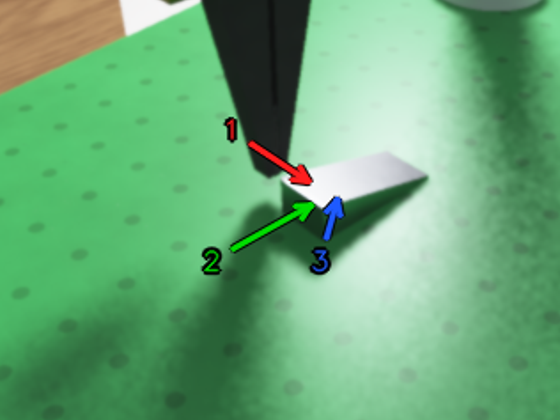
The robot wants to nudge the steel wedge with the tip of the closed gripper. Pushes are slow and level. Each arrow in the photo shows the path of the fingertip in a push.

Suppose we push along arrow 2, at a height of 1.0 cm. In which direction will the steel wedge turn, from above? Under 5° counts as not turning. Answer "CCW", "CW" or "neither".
neither
